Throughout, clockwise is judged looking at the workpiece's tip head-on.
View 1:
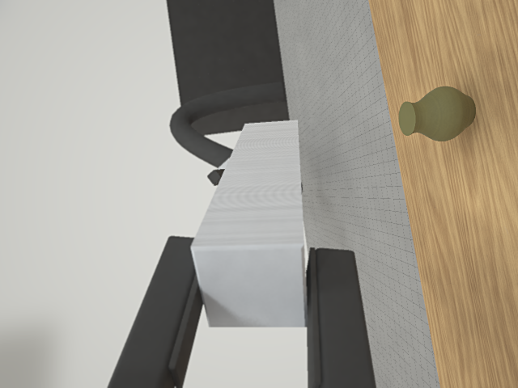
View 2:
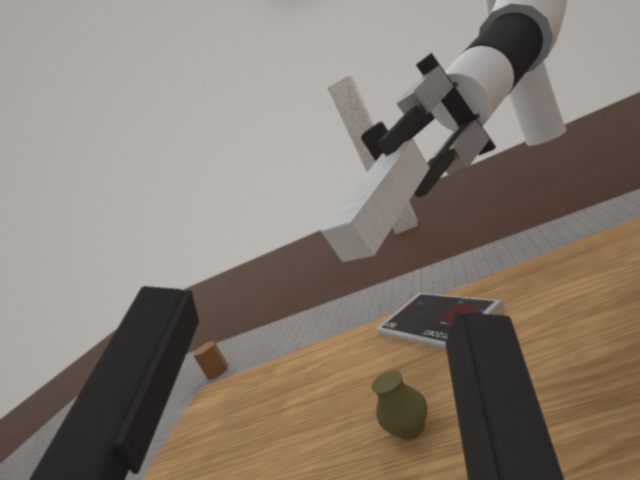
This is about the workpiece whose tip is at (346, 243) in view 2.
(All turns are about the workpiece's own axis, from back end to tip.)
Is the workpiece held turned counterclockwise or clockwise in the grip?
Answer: clockwise
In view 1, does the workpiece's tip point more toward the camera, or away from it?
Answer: away
